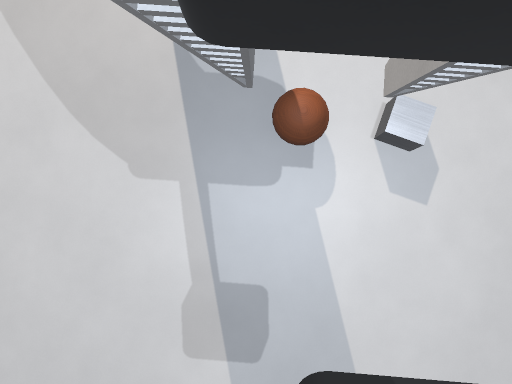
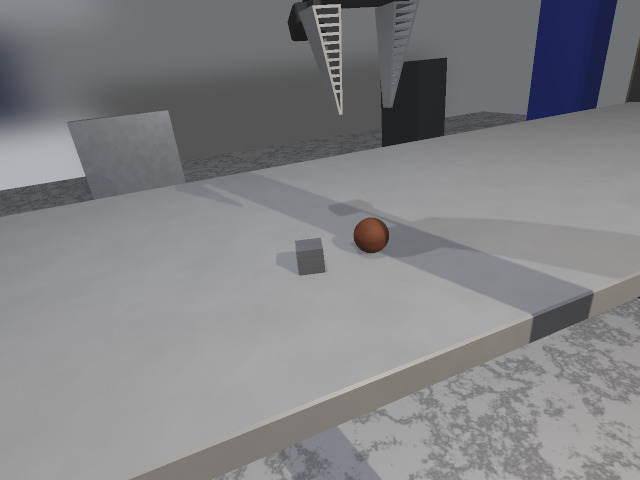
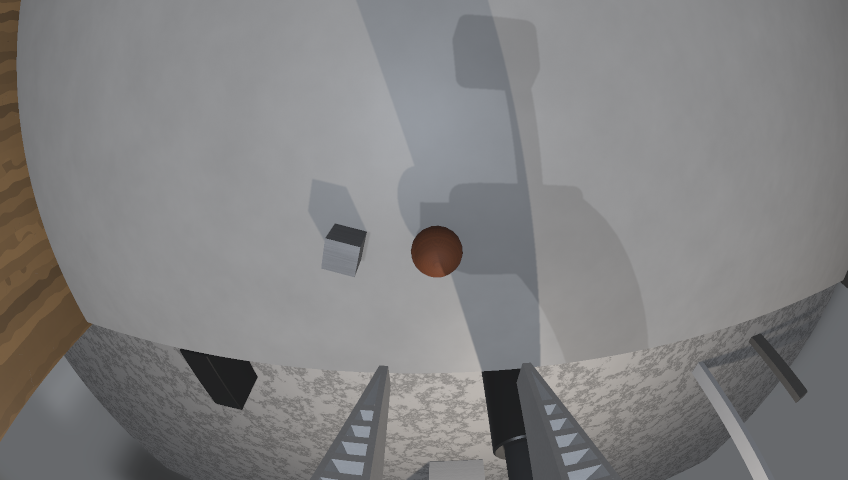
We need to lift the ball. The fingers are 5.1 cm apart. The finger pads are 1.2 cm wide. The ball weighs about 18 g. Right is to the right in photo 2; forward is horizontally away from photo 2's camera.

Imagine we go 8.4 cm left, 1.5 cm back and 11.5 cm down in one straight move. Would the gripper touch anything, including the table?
No
